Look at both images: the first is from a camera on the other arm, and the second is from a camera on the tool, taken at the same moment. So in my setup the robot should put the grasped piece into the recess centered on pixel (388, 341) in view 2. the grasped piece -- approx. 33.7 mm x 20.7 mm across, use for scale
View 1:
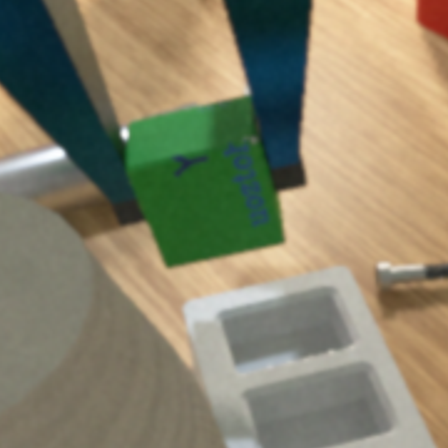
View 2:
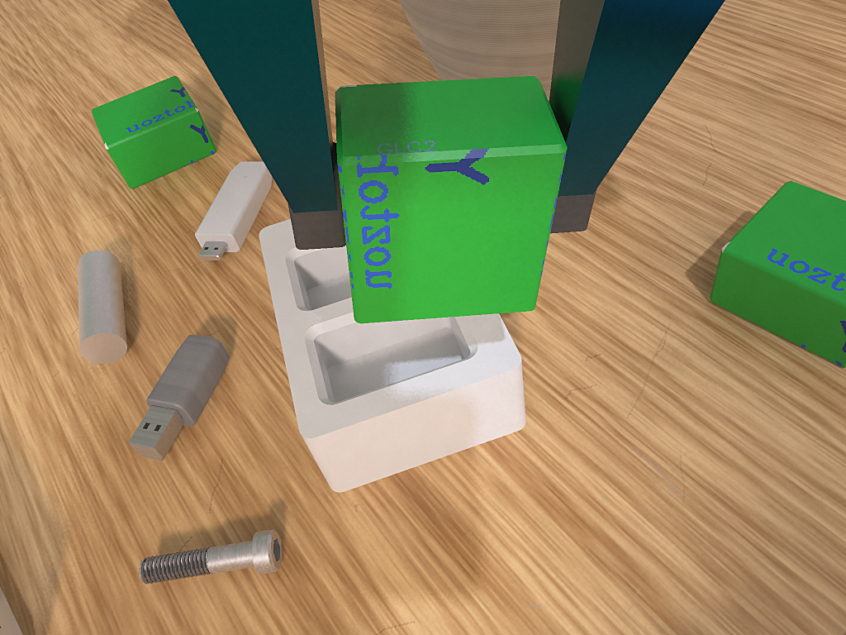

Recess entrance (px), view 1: [286, 328]
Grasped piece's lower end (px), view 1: [224, 233]
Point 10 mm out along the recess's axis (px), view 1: [284, 305]
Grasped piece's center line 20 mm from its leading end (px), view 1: [205, 179]
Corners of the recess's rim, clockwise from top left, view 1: [219, 315], [331, 289], [355, 341], [237, 370]
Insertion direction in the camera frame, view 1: [0.09, 0.72, 0.69]
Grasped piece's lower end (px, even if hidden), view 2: [439, 280]
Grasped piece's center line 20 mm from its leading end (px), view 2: [442, 199]
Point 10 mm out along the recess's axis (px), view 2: [379, 313]
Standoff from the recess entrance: 28.9 mm
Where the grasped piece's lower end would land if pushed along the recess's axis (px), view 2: [456, 368]
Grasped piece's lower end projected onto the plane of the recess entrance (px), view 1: [232, 304]
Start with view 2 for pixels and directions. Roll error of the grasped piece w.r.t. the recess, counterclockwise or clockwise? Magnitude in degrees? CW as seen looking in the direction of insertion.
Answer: 11° clockwise
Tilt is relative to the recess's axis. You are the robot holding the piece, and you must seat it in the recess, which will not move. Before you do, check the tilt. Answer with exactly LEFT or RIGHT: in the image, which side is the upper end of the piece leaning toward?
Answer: RIGHT
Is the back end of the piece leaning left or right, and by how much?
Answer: Right, 9°
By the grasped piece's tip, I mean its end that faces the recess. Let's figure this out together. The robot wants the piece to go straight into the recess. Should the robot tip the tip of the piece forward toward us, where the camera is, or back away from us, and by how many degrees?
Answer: Forward toward us, 2 degrees.
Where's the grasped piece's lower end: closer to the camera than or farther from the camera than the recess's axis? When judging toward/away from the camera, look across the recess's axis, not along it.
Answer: Closer
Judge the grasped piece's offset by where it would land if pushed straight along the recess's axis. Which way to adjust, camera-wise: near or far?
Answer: Far.
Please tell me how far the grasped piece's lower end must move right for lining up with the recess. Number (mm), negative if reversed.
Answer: -13.8
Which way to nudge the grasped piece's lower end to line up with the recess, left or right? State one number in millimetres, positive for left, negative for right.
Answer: 13.8
